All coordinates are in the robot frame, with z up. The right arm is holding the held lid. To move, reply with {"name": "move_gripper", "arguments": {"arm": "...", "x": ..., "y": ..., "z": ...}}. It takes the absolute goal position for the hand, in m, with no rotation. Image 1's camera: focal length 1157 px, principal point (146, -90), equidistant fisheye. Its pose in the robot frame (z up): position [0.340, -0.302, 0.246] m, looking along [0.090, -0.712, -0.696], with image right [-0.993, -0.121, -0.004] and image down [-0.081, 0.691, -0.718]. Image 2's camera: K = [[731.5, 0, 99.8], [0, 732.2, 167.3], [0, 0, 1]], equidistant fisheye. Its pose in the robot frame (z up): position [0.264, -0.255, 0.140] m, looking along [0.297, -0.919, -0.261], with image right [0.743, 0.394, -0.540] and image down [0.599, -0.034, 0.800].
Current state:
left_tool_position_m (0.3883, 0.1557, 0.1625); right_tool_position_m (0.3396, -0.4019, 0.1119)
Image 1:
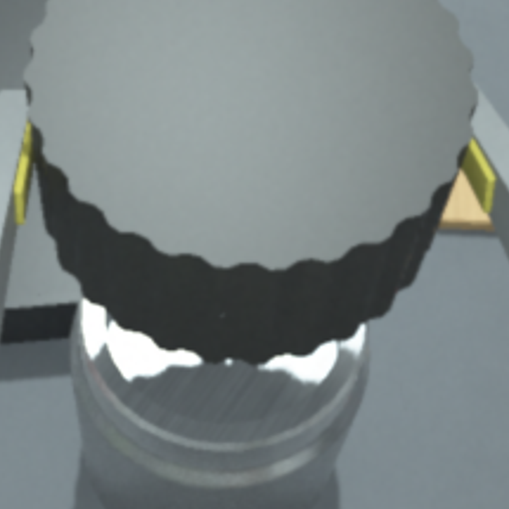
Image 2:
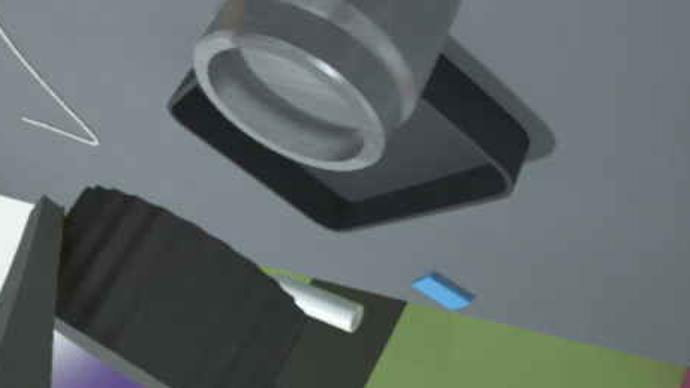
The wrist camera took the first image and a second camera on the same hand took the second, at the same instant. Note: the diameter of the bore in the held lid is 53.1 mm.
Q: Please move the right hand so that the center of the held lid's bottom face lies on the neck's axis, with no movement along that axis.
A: {"name": "move_gripper", "arguments": {"arm": "right", "x": 0.3397, "y": -0.4024, "z": 0.1119}}

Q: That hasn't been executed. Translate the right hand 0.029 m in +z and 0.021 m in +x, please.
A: {"name": "move_gripper", "arguments": {"arm": "right", "x": 0.3606, "y": -0.4019, "z": 0.1409}}
